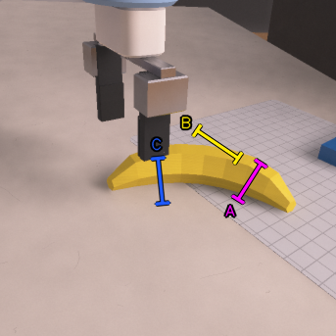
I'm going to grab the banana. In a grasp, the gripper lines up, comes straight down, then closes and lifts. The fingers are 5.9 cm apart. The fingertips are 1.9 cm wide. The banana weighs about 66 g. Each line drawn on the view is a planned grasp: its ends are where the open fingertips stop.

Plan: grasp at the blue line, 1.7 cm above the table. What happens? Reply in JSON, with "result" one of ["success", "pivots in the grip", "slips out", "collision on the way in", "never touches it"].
{"result": "collision on the way in"}
